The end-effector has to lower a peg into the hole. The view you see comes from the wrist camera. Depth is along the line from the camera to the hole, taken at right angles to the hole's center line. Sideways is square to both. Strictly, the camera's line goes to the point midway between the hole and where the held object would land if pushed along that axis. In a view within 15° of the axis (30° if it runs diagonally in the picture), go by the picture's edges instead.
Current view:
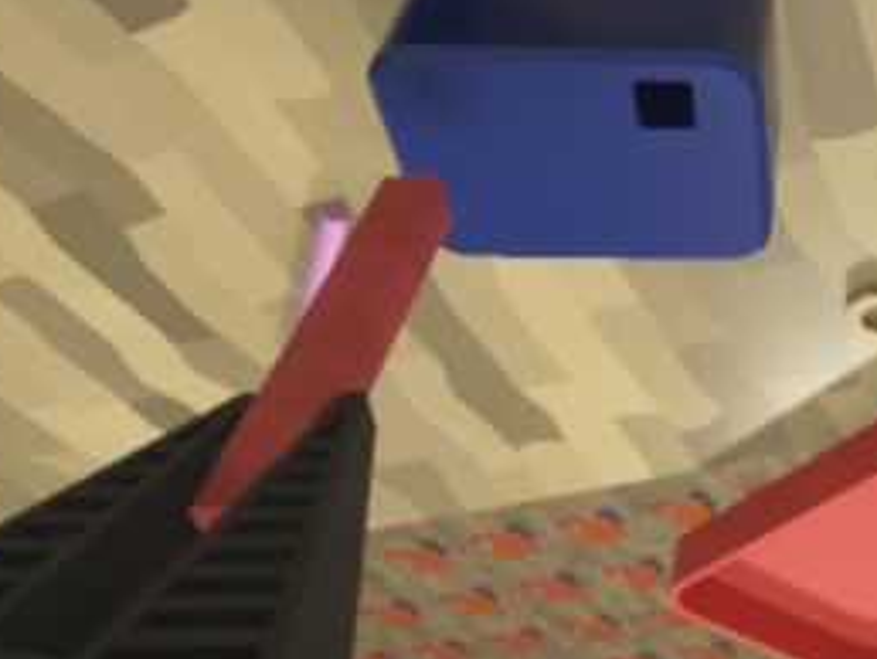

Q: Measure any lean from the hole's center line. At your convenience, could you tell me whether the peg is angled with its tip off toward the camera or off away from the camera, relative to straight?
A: Away
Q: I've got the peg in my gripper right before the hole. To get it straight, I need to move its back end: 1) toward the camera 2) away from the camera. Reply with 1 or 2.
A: 2
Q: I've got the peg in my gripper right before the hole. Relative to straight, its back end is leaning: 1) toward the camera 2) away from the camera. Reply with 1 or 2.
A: 1
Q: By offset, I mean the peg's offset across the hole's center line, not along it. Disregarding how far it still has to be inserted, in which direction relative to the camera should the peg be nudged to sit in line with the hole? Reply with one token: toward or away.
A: toward
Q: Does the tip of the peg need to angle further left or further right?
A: Further left
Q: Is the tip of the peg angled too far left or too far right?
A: Too far right
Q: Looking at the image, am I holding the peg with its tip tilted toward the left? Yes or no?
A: No
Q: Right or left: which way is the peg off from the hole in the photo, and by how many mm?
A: Left, 34.3 mm
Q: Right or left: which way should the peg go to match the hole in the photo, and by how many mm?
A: Right, 34.3 mm
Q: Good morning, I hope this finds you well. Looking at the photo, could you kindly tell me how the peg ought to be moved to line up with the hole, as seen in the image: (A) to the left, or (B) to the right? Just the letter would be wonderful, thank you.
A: B
